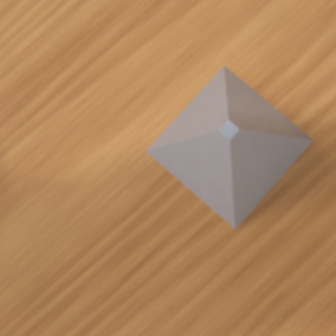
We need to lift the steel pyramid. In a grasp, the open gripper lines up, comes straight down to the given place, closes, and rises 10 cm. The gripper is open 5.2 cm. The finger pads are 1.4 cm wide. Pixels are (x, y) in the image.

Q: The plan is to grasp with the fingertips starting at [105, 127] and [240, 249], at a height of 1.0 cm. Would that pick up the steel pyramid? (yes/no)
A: no
